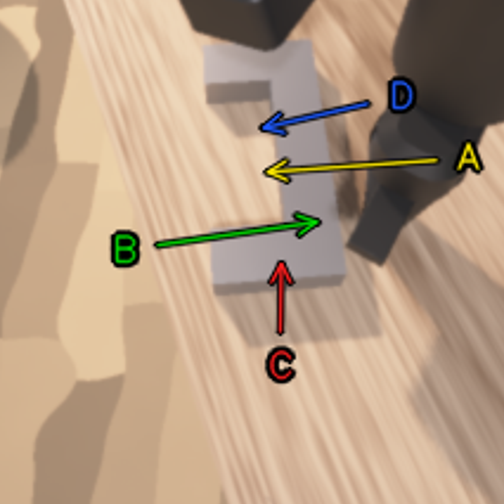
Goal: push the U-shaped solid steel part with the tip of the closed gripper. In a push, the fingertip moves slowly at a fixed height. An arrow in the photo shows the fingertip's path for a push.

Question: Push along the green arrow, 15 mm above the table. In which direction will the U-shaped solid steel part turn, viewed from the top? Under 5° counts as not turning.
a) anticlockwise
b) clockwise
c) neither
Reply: a
